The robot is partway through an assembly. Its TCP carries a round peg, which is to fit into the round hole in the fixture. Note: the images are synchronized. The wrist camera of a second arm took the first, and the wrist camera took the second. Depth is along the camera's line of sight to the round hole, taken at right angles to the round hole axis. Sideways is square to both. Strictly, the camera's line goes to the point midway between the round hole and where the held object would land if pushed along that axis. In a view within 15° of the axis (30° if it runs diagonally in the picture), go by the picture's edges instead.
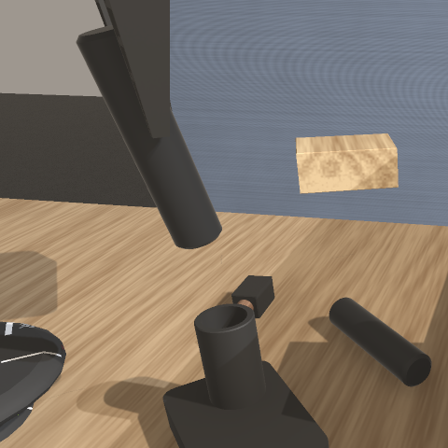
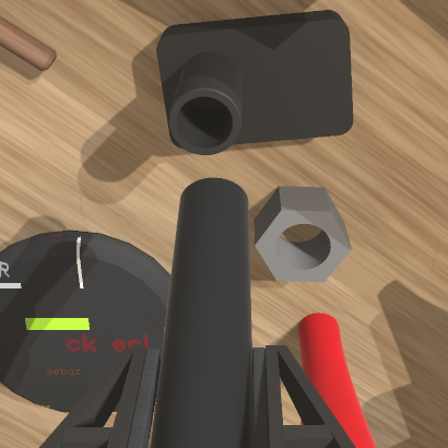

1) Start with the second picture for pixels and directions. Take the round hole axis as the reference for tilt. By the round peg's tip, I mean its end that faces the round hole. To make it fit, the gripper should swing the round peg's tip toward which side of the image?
Right
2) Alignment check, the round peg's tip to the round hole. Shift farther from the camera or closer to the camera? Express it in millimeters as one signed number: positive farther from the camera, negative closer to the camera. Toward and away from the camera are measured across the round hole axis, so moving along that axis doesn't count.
-2.9
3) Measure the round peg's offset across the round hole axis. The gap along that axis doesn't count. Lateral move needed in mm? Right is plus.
-5.0 mm
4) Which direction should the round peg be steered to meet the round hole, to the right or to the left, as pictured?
It should be steered to the left.
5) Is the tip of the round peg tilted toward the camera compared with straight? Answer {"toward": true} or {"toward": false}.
{"toward": true}
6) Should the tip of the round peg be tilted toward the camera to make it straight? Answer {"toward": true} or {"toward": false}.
{"toward": false}
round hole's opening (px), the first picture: (224, 317)
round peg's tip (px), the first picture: (200, 239)
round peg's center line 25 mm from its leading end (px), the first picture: (168, 170)
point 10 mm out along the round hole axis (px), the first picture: (219, 293)
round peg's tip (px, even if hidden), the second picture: (214, 198)
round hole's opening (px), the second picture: (204, 123)
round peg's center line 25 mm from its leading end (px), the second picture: (210, 292)
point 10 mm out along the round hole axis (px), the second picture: (202, 138)
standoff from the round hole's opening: 33.7 mm
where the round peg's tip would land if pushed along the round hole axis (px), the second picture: (220, 134)
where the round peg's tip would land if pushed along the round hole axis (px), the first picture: (216, 325)
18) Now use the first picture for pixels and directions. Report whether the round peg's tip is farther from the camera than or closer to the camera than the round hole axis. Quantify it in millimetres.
5.0 mm closer
